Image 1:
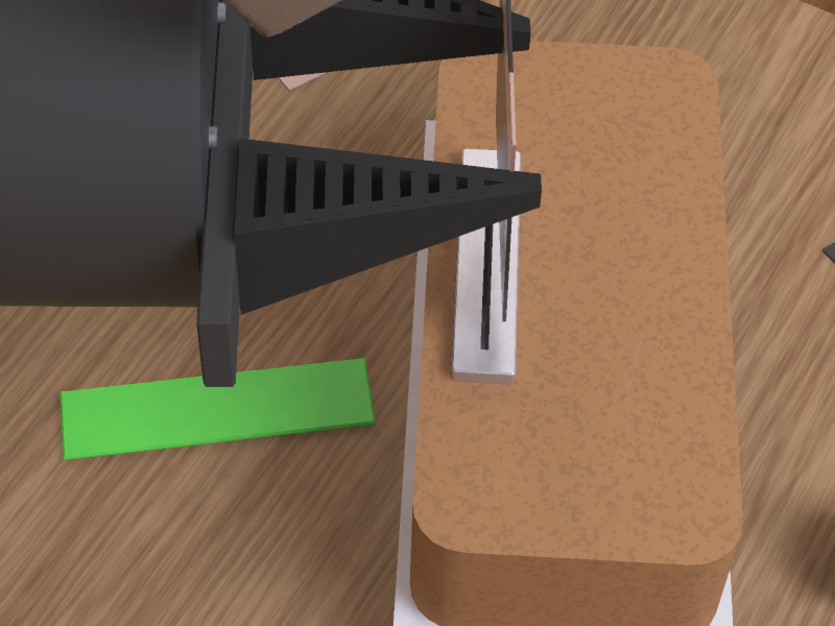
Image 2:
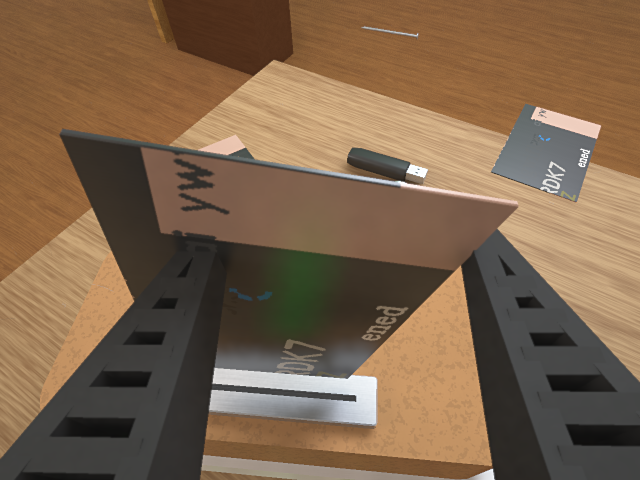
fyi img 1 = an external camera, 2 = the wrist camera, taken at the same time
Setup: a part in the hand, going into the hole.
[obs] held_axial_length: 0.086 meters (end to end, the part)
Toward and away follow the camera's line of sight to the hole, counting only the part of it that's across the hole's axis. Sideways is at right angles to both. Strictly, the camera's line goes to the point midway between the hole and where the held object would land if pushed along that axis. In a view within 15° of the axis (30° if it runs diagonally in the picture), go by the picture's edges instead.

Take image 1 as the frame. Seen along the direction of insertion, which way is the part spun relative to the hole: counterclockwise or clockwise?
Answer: It's spun counterclockwise.

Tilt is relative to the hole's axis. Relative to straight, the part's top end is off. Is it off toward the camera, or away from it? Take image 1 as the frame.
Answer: toward

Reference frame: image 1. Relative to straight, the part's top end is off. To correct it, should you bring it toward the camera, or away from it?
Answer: away

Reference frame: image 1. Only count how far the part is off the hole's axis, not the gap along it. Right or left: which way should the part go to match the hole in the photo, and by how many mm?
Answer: Left, 2 mm

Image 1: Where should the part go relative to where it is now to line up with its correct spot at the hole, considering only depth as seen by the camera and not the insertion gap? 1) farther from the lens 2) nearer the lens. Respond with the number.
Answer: 2

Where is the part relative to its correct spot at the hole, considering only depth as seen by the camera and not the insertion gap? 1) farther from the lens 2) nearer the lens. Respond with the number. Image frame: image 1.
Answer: 1

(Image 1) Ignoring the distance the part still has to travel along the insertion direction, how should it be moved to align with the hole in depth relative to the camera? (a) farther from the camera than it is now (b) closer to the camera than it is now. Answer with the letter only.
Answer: b
